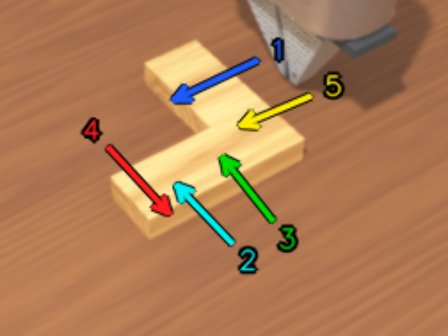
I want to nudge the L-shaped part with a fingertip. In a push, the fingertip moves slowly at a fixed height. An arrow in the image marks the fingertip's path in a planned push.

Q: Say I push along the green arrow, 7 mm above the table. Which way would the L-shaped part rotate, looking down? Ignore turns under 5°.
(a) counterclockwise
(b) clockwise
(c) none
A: c
